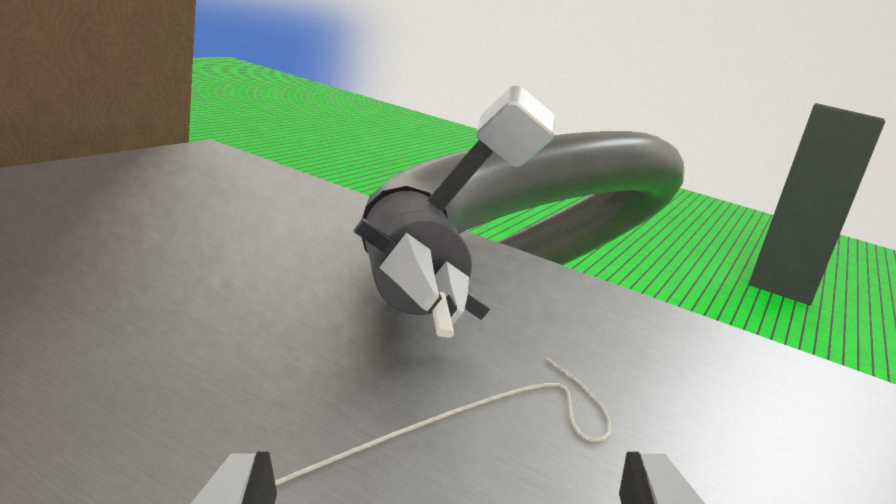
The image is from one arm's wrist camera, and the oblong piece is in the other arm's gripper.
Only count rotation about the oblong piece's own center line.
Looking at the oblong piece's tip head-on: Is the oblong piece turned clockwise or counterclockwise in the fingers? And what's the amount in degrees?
counterclockwise, 29°
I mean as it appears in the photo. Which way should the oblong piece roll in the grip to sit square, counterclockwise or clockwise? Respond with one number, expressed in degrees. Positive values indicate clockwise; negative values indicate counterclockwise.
29
